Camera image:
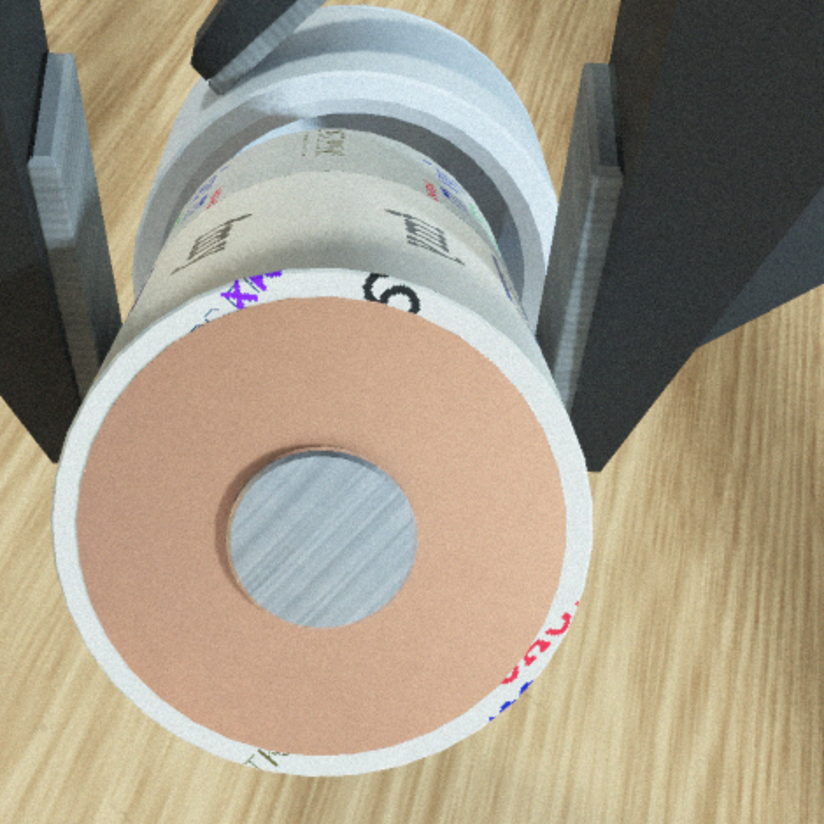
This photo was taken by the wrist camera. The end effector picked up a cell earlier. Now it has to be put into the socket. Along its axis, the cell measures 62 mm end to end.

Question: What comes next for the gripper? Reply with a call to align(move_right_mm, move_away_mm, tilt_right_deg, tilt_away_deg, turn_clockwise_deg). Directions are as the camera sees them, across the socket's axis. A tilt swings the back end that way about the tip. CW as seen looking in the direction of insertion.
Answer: align(1.9, 2.9, 0, 9, 0)
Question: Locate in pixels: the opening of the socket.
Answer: [351, 287]
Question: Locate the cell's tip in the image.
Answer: [331, 301]
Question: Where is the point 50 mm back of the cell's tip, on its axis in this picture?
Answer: [324, 475]
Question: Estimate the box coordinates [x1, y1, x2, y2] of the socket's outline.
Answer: [178, 119, 524, 441]
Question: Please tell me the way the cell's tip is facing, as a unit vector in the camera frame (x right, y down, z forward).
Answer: [-0.01, -0.27, 0.96]
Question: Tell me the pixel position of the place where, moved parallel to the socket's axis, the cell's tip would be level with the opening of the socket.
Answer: [333, 259]
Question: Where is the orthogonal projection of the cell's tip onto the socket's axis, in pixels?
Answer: [351, 330]
